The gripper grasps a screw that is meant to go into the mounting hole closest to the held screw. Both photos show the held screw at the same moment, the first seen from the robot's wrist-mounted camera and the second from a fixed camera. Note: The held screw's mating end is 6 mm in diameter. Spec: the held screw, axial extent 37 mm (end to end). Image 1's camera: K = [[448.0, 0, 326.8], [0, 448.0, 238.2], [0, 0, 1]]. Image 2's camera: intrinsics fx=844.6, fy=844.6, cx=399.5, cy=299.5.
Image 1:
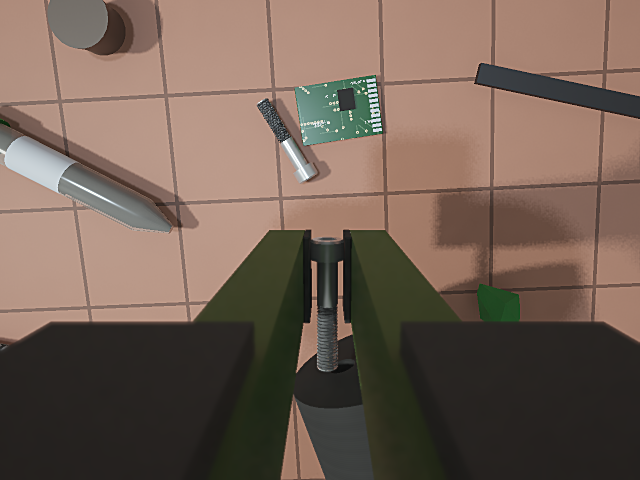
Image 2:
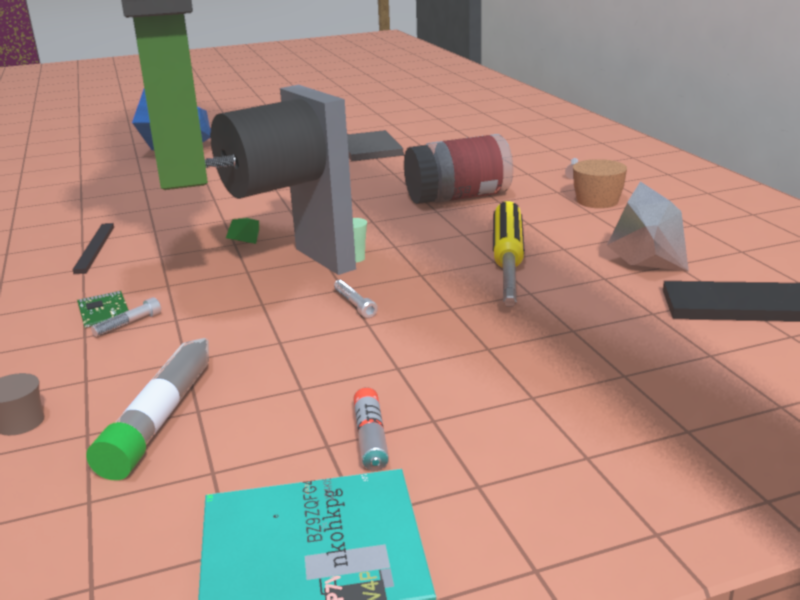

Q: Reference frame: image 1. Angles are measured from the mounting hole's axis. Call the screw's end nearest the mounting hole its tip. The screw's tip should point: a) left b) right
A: b
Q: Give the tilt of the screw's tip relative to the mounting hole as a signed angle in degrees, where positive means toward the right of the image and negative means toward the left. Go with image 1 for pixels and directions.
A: -19°
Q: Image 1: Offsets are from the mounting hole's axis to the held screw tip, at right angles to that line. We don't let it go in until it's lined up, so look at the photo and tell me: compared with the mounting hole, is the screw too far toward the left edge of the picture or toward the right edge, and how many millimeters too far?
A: Toward the left edge, 4.1 mm
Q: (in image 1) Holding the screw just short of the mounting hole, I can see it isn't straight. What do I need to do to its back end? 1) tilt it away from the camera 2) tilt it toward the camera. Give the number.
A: 1
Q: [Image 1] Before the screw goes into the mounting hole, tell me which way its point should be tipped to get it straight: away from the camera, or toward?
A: Toward
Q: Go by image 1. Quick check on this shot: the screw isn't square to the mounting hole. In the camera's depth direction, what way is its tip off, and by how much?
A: Away from the camera, 3°
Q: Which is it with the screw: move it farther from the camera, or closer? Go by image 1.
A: Move it farther from the camera, 1.7 mm.
